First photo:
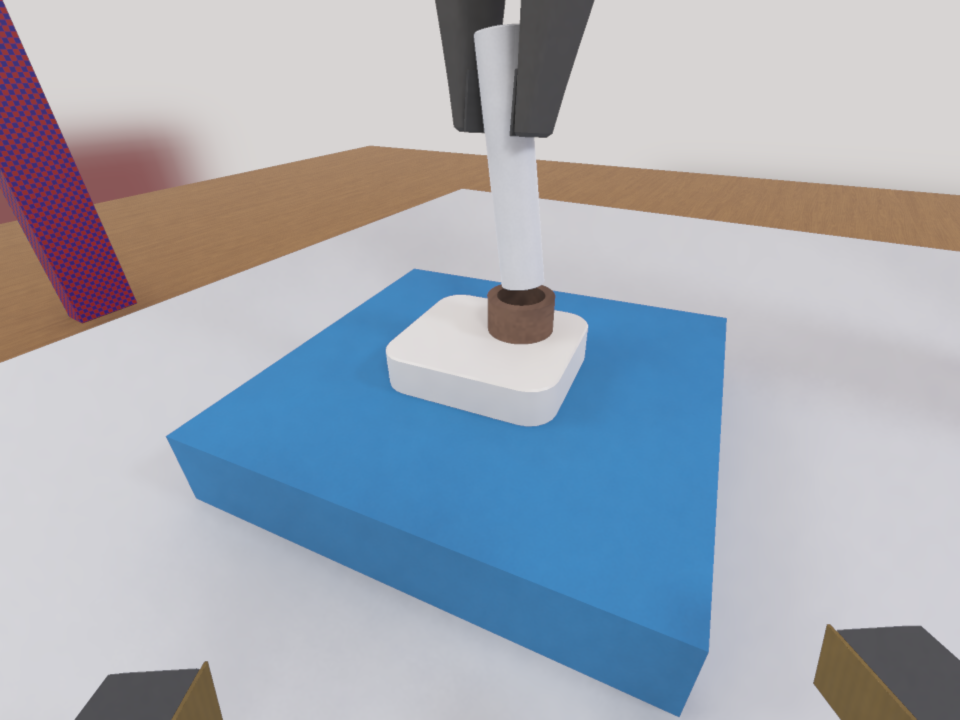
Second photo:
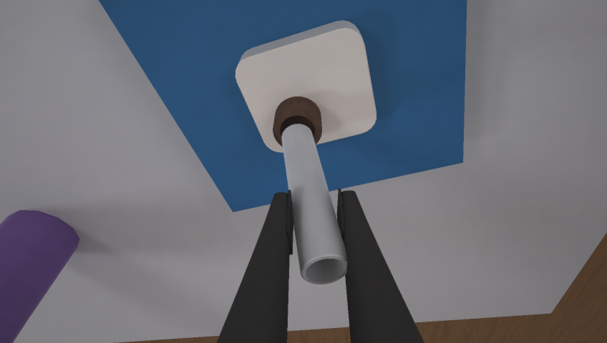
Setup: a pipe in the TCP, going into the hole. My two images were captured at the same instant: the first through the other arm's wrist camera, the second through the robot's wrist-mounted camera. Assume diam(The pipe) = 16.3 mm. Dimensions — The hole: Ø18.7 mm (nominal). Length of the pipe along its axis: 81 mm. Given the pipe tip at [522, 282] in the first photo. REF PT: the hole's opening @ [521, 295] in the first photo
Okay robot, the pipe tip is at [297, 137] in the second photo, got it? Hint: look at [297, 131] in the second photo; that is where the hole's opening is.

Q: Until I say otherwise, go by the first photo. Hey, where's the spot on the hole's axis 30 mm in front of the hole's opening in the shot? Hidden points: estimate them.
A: [523, 217]
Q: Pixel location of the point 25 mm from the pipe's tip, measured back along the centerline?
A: [516, 216]
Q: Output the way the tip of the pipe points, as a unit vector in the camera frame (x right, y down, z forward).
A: [0.13, 0.88, 0.45]
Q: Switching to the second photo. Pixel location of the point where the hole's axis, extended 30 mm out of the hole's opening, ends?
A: [295, 165]
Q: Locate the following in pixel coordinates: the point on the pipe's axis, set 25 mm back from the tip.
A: [303, 166]
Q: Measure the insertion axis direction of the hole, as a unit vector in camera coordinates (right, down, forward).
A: [0.00, -0.63, 0.77]
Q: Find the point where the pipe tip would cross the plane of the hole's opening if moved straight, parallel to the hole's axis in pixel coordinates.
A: [297, 132]
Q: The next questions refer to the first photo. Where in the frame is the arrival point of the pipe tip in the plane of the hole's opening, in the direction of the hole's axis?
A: [522, 294]
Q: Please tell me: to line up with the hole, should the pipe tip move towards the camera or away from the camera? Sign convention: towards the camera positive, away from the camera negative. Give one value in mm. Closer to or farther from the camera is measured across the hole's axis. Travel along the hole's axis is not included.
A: 0.7
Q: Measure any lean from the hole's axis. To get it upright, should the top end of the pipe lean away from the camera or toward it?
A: toward
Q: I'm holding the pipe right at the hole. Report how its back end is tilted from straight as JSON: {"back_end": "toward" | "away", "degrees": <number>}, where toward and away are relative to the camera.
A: {"back_end": "away", "degrees": 4}
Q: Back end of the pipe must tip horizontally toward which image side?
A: Right
